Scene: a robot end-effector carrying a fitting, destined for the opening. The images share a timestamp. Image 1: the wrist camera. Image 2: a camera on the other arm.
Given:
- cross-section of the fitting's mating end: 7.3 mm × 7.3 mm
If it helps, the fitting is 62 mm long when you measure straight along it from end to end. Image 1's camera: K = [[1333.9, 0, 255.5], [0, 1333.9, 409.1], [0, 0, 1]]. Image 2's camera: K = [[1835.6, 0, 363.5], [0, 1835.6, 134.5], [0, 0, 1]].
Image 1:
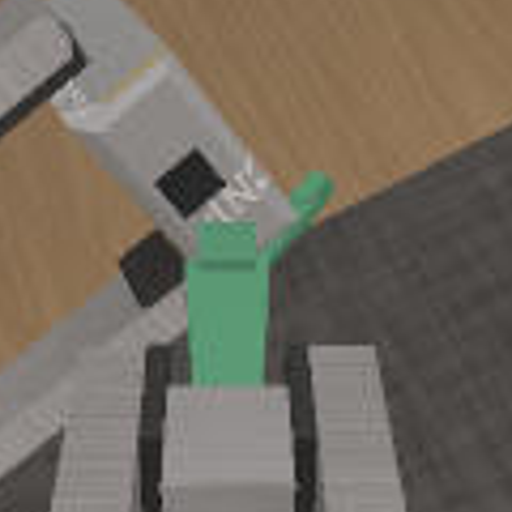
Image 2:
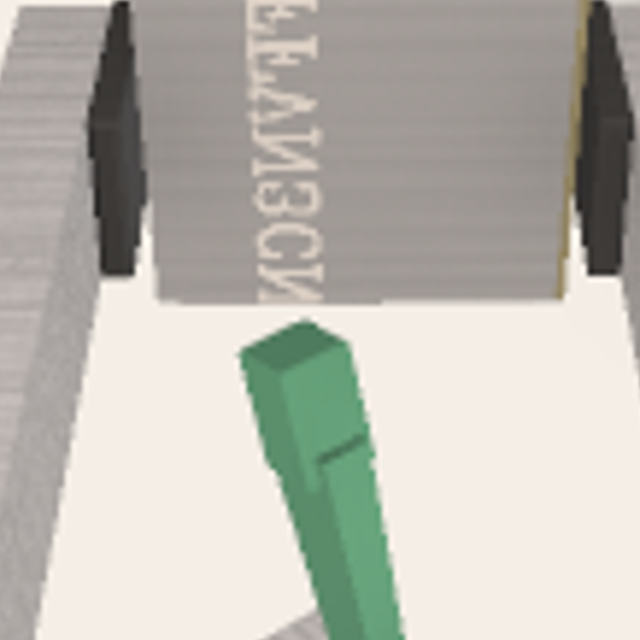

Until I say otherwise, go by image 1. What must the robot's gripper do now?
Tilt the fitting's back end 19.1 degrees to the right, pivoting on its leading end. Roll it 35.7 degrees anticlockwise, as seen from its back end. Shift the fitting 2.4 mm to the left and 6.0 mm toward the top of the picture. Then guide it straight in.
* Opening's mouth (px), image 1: (190, 184)
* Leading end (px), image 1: (227, 246)
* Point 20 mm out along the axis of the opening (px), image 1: (240, 246)
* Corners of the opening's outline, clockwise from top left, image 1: (153, 183), (196, 146), (227, 185), (185, 220)
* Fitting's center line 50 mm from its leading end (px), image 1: (228, 458)
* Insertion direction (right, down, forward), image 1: [-0.35, -0.51, 0.79]
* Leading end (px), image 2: (292, 345)
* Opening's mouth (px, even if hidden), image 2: (362, 265)
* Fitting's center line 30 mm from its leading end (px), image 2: (361, 623)
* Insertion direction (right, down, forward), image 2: [0.00, -0.80, -0.59]
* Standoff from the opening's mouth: 7.9 mm
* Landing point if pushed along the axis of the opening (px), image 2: (290, 277)
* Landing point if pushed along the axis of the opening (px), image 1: (208, 222)
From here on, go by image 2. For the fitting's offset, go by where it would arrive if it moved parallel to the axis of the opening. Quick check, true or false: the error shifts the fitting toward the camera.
True
